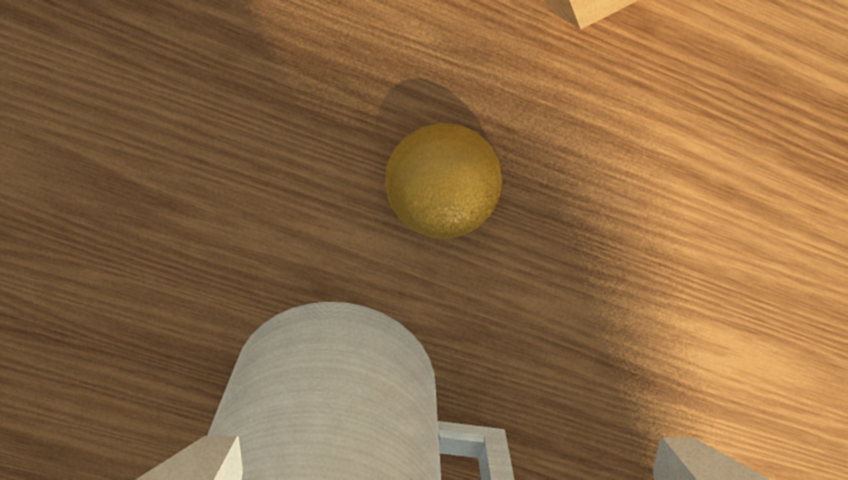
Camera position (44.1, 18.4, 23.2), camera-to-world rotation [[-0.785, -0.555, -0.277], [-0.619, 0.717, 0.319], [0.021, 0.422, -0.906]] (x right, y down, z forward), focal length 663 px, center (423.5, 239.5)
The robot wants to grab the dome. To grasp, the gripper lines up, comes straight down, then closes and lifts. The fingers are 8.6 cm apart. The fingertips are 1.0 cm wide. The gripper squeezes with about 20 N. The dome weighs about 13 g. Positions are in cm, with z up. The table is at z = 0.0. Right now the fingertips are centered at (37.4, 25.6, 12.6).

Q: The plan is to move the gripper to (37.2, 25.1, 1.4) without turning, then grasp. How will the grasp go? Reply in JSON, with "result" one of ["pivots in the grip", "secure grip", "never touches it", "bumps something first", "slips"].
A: {"result": "slips"}

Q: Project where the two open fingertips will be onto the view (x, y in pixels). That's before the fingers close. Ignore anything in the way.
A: (326, 223) and (565, 226)

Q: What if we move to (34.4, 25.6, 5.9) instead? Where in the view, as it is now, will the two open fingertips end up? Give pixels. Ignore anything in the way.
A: (375, 342) and (650, 344)

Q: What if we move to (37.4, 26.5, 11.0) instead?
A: (238, 424) and (607, 425)
